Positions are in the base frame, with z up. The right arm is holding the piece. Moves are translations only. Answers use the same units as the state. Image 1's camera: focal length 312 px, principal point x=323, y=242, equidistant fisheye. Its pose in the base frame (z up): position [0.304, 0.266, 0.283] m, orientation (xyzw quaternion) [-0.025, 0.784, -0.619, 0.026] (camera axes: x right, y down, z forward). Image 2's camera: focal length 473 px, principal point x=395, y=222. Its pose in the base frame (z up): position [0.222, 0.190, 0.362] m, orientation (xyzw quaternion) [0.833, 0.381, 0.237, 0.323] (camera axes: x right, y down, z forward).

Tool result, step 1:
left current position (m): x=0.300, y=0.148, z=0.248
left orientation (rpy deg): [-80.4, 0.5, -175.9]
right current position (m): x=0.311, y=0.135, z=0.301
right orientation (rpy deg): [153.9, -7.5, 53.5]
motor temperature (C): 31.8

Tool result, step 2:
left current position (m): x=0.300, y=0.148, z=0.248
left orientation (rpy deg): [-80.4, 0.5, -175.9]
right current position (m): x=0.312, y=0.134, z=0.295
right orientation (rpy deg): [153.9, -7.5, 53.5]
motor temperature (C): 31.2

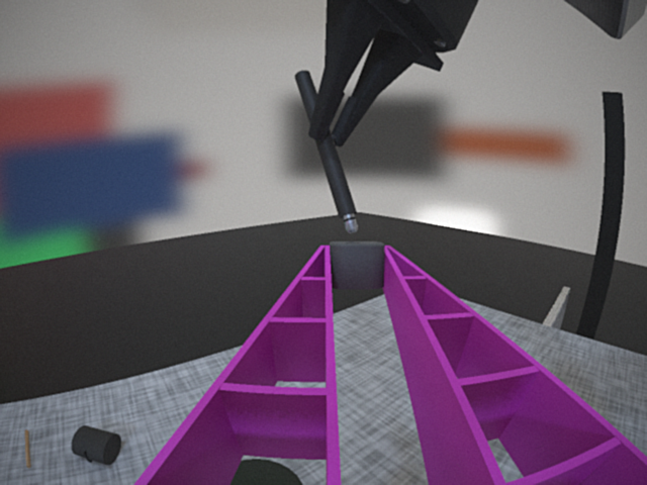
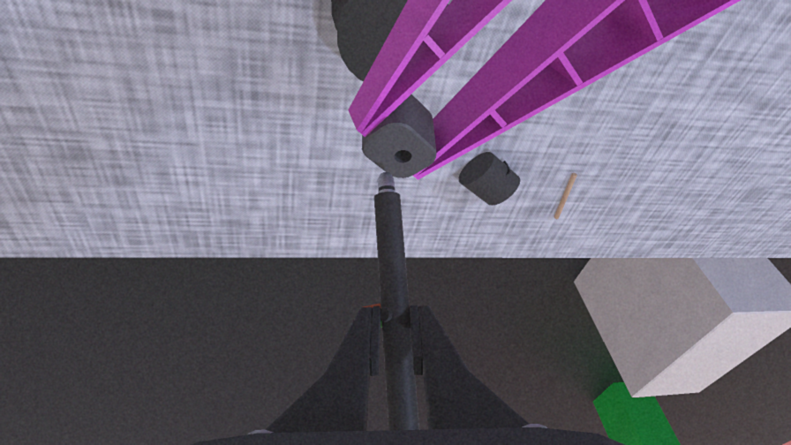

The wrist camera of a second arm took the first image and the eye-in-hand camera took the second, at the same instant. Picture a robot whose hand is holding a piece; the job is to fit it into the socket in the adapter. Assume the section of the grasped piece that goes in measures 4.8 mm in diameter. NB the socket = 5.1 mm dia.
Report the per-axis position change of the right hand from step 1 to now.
x=0.001, y=-0.001, z=-0.006
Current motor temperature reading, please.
31.2 C
